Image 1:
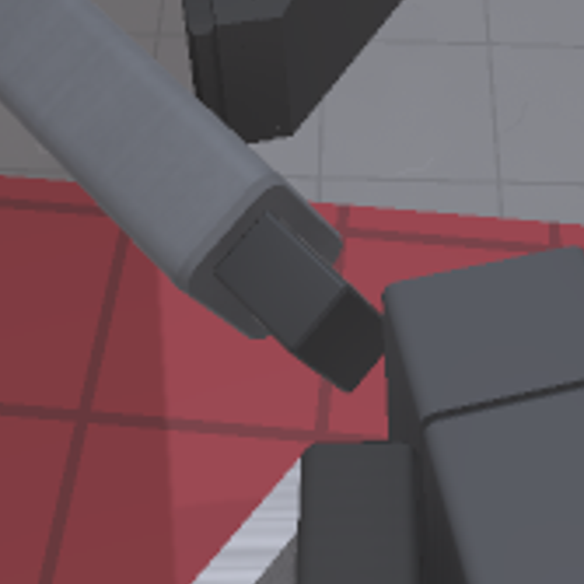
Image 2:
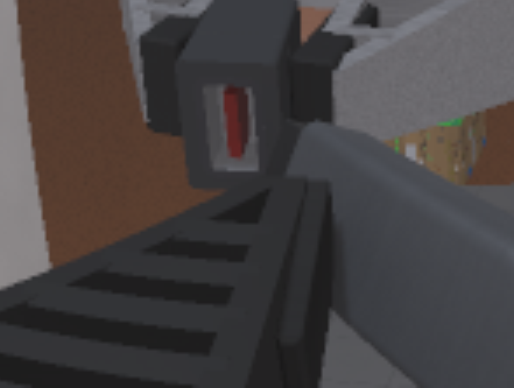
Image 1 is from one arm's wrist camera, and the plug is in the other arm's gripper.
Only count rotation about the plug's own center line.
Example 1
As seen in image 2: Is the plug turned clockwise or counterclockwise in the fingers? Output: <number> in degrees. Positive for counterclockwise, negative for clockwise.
-24
